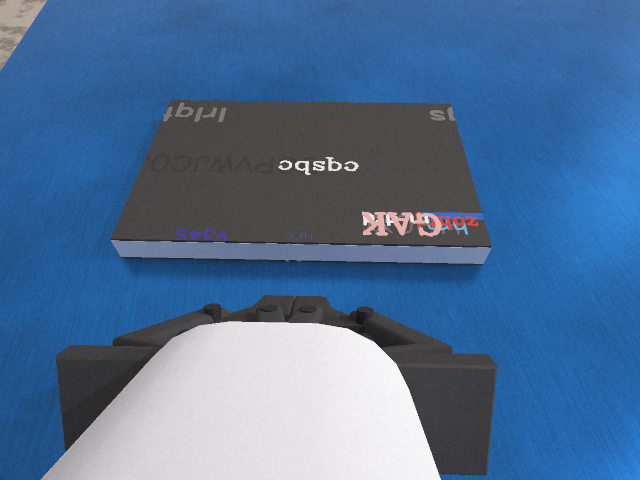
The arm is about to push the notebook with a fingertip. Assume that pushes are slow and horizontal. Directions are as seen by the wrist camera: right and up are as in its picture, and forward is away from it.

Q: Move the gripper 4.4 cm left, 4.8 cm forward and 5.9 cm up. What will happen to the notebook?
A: It slides, and turns clockwise by about 30° (seen from above).

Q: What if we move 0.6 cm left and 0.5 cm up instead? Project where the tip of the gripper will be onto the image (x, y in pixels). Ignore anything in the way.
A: (276, 305)
